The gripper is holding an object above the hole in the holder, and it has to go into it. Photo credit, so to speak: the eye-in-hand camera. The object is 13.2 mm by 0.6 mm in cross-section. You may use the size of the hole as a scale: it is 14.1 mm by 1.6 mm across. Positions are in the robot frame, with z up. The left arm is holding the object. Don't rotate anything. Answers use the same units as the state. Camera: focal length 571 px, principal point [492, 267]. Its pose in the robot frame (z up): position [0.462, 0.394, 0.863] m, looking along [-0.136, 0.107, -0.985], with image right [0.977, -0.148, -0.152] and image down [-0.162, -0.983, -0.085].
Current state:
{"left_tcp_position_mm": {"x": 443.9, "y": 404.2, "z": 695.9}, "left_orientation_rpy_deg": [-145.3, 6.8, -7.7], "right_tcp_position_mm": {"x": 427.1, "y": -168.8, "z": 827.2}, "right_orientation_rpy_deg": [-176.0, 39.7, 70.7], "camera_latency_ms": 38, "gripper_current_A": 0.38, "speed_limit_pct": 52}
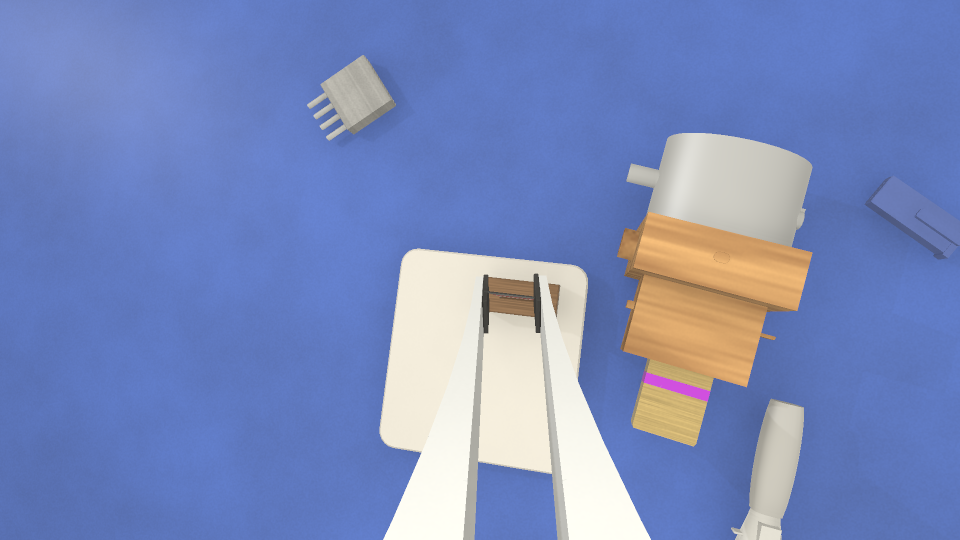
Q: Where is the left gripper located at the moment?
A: {"x": 443.9, "y": 404.2, "z": 695.9}
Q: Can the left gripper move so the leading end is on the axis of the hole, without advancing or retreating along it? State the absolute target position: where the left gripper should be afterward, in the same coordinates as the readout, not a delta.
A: {"x": 444.0, "y": 404.4, "z": 695.9}
